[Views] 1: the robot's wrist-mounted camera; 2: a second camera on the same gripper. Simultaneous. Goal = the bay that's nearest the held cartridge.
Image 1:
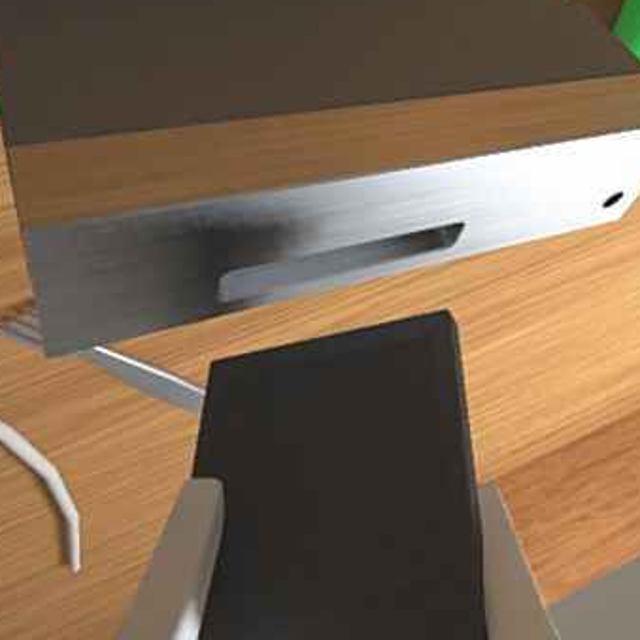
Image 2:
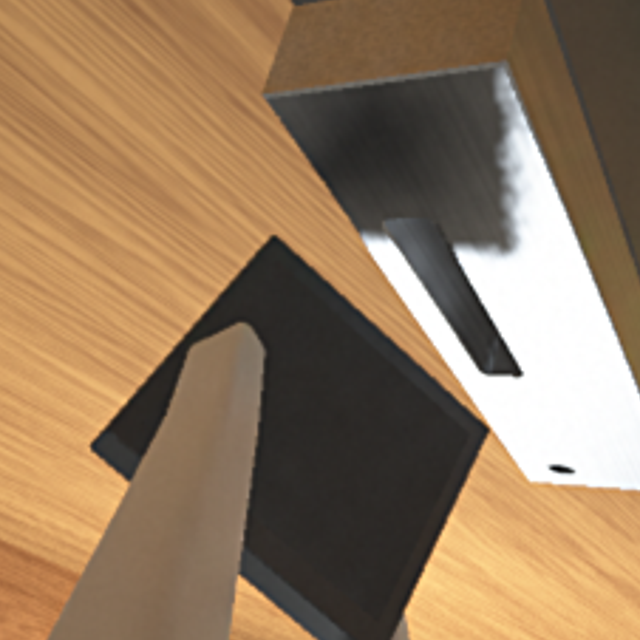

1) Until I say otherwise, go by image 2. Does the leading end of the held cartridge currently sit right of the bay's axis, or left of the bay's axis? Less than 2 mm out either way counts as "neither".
left

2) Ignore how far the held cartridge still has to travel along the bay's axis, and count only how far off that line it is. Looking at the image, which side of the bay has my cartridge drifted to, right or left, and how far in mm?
Left, 13.7 mm

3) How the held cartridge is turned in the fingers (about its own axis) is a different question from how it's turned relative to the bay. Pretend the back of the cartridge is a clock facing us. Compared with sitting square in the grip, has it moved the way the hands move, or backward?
It has moved backward, 24.1°.

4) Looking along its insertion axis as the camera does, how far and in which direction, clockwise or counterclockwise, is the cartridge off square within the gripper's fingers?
It's 24.1° counterclockwise off square in the fingers.

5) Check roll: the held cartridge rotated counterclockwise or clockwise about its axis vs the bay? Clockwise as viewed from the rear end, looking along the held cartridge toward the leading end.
counterclockwise

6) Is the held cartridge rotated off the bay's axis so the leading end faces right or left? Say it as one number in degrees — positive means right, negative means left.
11.4

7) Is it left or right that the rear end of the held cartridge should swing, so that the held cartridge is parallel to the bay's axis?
right

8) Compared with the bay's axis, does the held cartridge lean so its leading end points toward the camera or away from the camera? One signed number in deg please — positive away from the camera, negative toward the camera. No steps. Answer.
22.2

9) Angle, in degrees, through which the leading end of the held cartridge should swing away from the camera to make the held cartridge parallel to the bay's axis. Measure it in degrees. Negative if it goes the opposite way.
-22.2

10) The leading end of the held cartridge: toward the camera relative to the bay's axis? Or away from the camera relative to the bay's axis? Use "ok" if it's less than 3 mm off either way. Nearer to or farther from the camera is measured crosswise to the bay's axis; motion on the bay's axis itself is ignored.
ok
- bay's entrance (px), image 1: x=350, y=259
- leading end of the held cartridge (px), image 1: x=328, y=343
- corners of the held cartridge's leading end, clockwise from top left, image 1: x=208, y=360, x=448, y=307, x=459, y=325, x=225, y=375
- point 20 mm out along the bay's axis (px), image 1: x=392, y=342
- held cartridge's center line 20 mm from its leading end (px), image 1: x=325, y=439
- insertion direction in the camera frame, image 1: [-0.40, -0.72, 0.56]
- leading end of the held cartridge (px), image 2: x=374, y=341
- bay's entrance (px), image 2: x=460, y=307
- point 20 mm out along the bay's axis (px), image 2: x=437, y=404
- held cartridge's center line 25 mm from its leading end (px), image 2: x=317, y=430
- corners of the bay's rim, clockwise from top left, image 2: x=380, y=221, x=432, y=218, x=526, y=378, x=482, y=376
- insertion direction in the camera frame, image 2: [0.26, -0.89, 0.37]
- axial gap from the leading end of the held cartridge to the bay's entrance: 11.2 mm
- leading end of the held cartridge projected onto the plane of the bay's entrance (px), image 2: x=388, y=288
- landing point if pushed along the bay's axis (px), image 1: x=308, y=298

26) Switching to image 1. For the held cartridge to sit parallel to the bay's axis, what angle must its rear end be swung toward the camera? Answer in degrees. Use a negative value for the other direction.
-11.2
